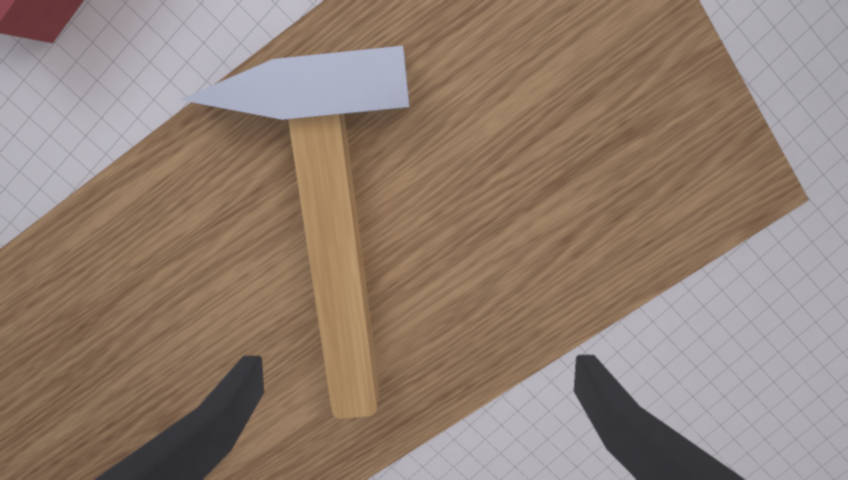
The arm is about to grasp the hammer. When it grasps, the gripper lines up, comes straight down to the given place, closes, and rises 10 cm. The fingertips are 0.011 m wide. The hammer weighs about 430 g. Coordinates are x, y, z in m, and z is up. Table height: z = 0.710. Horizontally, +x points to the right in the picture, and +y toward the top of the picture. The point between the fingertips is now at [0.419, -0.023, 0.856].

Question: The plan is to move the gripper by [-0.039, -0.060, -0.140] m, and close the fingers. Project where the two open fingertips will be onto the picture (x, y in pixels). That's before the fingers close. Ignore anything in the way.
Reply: [267, 358] and [420, 357]

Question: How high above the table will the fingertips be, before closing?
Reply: 0.006 m

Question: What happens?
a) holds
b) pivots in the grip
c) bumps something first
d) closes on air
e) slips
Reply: b

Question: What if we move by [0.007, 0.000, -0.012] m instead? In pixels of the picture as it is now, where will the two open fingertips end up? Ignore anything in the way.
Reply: [300, 354] and [587, 353]

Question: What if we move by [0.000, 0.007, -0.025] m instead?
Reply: [285, 315] and [552, 315]
